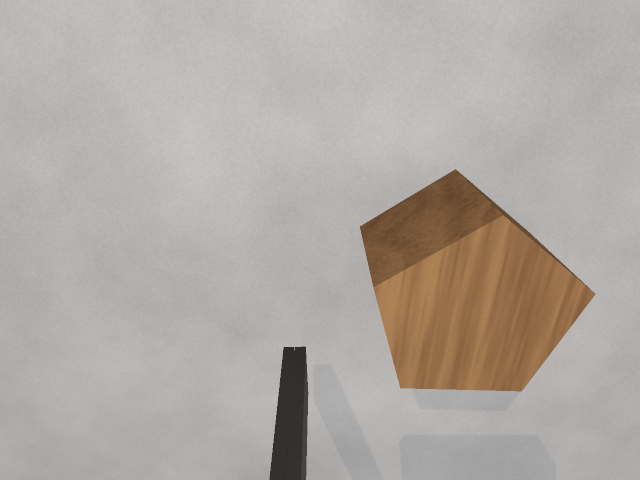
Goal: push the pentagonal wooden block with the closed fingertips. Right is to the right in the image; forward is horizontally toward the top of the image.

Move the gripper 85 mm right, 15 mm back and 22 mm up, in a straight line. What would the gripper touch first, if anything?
Nothing

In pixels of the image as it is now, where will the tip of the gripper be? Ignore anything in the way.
(574, 457)

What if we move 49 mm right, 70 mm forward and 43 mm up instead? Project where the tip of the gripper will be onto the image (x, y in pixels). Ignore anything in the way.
(559, 231)

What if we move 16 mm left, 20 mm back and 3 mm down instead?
(253, 405)

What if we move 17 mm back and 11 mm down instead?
(298, 384)
